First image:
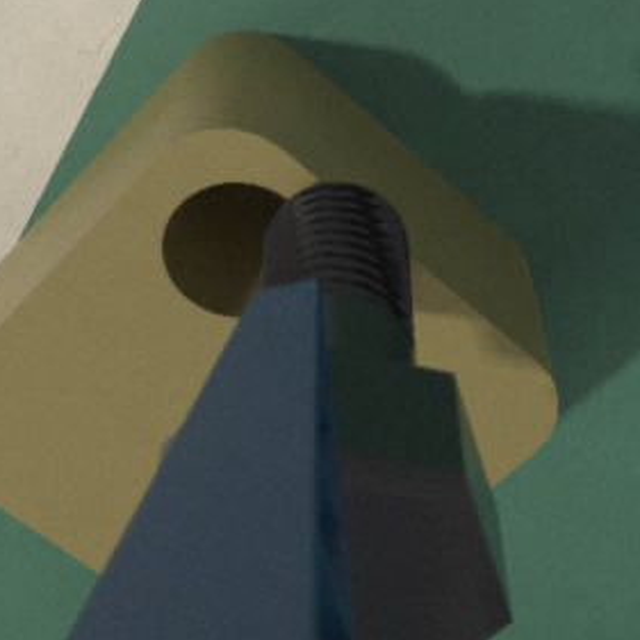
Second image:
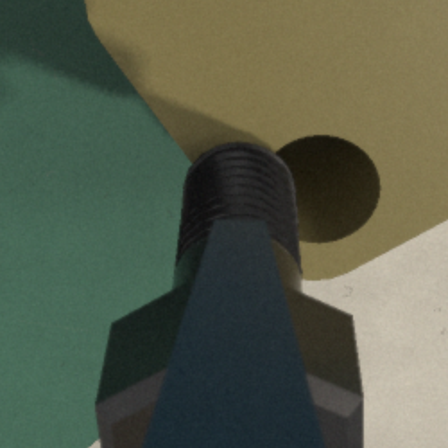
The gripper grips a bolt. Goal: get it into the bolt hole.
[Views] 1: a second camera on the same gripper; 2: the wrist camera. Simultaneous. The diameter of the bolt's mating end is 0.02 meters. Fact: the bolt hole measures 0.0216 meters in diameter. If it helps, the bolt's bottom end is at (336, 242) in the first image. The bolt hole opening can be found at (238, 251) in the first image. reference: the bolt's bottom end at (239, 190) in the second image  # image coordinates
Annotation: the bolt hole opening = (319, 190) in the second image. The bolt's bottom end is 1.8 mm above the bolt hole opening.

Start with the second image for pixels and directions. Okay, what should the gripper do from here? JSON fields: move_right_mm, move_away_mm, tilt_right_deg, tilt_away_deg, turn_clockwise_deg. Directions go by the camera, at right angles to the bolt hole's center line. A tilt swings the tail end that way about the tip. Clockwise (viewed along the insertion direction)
{"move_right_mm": 13.9, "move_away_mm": 1.7, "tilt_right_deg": 0, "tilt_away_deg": 0, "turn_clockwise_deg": 0}
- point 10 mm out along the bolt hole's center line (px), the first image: (233, 287)
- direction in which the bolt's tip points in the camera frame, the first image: [0.03, -0.49, 0.87]
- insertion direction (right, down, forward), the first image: [0.03, -0.49, 0.87]
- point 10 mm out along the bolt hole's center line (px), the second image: (322, 218)
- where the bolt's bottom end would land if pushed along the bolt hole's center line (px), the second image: (240, 185)
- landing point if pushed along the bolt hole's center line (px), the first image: (337, 236)

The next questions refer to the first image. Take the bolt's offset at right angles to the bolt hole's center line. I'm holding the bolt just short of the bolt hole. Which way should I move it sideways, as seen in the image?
Left.

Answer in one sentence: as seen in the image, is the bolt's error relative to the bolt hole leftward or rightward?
Its error is rightward.

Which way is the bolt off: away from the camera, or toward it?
toward
